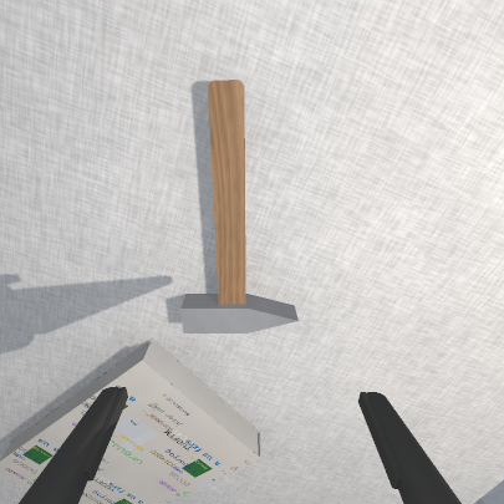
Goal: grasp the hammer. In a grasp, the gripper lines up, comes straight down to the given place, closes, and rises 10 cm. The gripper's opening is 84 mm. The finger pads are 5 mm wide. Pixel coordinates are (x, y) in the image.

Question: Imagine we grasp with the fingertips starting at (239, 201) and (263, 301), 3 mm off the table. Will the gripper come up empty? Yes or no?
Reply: Yes
